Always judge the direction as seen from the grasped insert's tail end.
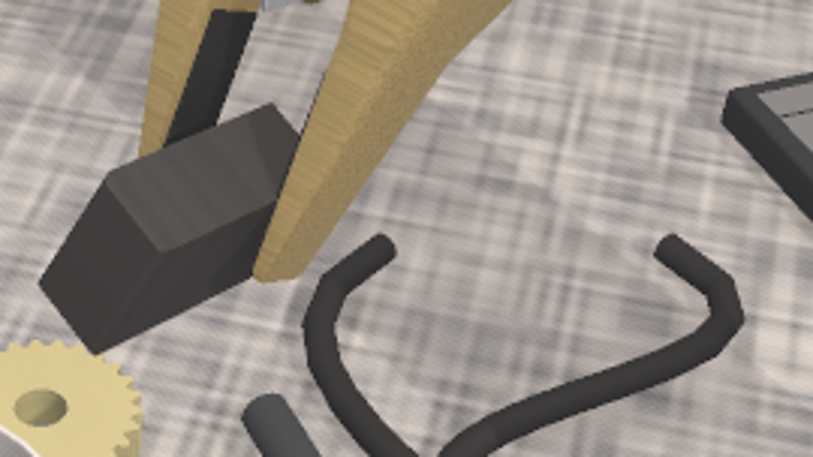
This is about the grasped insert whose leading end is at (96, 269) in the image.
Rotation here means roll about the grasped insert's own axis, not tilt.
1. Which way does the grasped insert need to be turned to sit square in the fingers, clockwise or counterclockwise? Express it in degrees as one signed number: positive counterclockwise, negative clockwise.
-24
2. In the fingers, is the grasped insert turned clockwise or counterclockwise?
Counterclockwise
